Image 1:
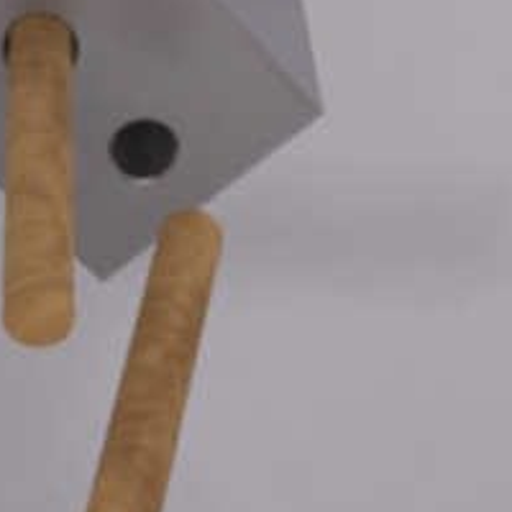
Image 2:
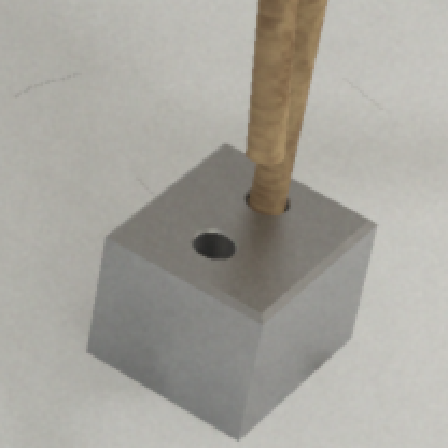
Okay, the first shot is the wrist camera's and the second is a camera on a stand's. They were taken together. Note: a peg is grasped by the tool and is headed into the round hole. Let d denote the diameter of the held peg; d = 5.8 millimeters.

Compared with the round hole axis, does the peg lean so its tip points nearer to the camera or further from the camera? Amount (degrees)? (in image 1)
Nearer, 1°
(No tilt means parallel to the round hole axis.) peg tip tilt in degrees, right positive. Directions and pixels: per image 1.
12
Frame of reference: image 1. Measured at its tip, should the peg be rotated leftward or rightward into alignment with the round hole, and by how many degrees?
Leftward, 12°
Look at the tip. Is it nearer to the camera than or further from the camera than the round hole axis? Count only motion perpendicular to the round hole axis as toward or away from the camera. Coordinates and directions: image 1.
Nearer
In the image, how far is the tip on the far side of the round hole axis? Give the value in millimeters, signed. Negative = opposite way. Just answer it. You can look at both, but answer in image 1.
-3.5
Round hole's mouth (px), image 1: [144, 151]
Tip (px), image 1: [191, 236]
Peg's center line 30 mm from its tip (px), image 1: [135, 464]
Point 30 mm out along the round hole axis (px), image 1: [156, 341]
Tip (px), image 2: [265, 155]
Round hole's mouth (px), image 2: [214, 244]
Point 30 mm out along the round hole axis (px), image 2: [244, 89]
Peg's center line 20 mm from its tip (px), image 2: [275, 34]
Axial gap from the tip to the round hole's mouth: 20.0 mm
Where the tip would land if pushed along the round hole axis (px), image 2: [244, 258]
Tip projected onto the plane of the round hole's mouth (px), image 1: [180, 115]
